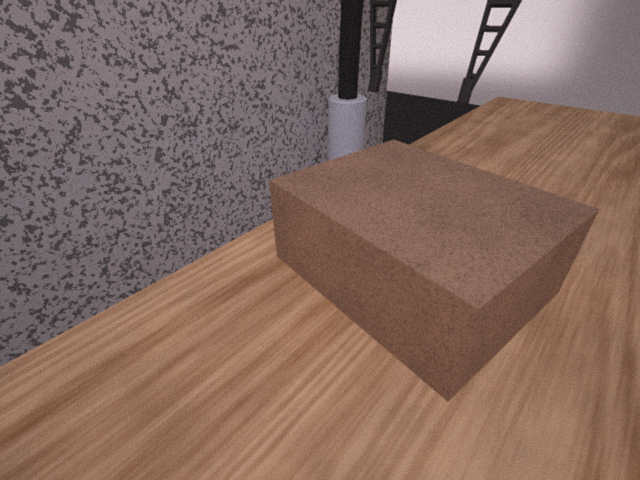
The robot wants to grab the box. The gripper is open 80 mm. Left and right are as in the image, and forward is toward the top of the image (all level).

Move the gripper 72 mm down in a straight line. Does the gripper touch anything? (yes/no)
yes
